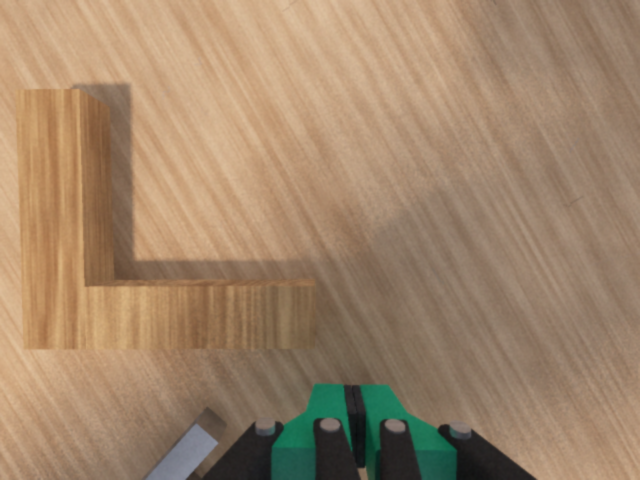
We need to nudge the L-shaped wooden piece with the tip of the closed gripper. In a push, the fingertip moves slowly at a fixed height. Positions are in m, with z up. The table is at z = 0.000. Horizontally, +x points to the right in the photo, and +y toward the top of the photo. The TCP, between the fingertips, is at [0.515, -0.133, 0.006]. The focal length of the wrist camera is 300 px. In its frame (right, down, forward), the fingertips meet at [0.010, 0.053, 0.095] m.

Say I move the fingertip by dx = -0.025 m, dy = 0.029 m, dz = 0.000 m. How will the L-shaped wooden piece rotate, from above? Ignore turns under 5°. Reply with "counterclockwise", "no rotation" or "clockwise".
counterclockwise
